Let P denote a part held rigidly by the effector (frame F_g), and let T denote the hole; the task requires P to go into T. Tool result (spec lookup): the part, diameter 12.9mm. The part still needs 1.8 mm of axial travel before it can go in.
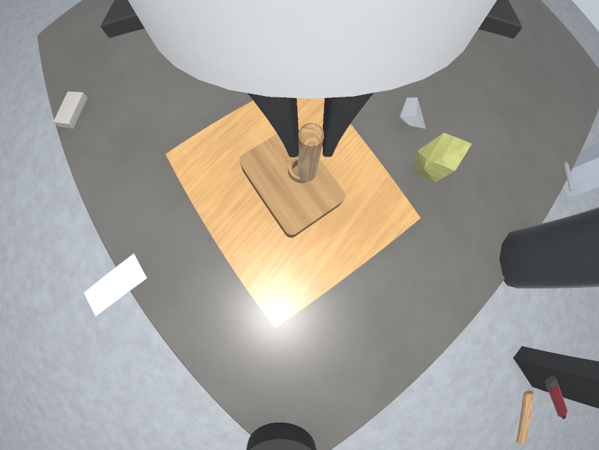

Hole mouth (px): [301, 166]
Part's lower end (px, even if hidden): [306, 173]
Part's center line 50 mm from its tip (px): [310, 146]
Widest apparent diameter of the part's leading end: 14 px
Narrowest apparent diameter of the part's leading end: 13 px
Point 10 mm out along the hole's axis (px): [302, 161]
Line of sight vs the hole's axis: 21°
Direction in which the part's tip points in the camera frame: [-0.10, 0.18, 0.98]
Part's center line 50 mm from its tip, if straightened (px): [314, 144]
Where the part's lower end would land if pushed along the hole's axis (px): [306, 174]
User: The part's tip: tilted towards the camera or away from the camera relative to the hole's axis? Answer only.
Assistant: Away
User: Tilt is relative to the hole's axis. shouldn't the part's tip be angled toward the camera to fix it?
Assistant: yes
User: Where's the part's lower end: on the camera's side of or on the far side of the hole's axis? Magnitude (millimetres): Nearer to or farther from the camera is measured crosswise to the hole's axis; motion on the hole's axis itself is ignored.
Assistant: Camera's side, 5 mm
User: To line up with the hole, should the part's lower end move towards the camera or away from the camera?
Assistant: Away
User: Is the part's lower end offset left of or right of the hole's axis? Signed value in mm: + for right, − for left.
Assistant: 5
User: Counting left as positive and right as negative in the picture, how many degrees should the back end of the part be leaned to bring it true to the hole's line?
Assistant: -2°
